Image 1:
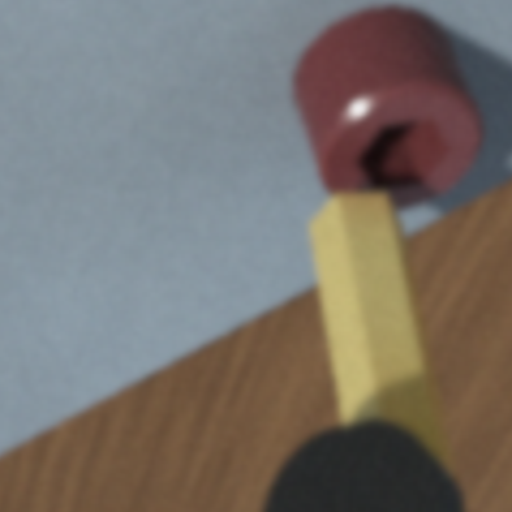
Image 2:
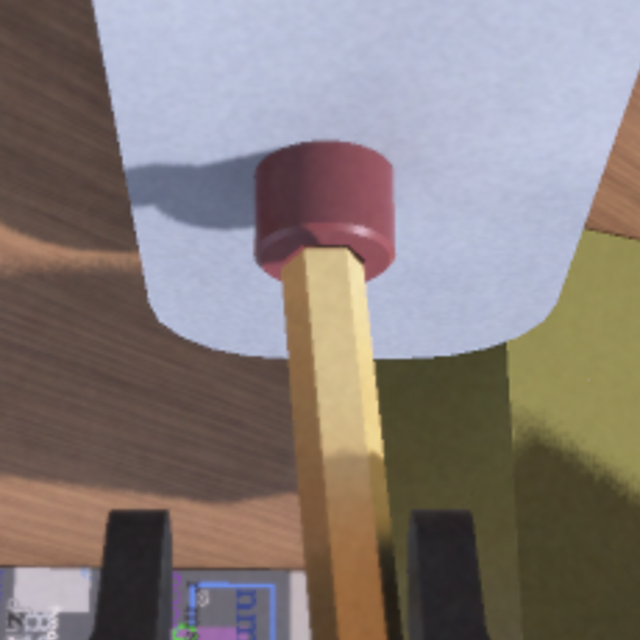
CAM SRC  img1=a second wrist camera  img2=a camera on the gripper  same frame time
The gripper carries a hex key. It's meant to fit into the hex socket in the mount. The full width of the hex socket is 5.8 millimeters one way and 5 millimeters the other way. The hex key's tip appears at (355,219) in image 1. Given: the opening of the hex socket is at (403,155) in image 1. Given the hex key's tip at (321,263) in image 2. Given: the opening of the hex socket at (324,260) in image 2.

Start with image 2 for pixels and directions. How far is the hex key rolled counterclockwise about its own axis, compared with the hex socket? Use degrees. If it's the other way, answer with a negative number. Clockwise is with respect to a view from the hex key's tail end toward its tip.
-4.4

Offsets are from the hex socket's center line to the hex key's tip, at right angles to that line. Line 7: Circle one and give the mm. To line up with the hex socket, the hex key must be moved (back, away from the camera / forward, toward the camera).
Back, away from the camera, 4.0 mm

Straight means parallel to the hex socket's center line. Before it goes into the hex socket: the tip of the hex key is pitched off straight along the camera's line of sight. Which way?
Away from the lens

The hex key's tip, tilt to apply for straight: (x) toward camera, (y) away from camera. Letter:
x

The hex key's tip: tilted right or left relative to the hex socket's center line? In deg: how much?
4.2° left
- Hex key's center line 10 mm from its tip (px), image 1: (381,353)
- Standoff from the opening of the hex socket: 2.2 mm
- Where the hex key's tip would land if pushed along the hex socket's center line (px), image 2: (321,234)
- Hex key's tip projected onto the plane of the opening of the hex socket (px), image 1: (345,191)

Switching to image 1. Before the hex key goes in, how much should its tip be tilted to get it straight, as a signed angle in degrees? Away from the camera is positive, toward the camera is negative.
-3.0°

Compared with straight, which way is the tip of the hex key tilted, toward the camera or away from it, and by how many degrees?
Away from the camera, 3.0°
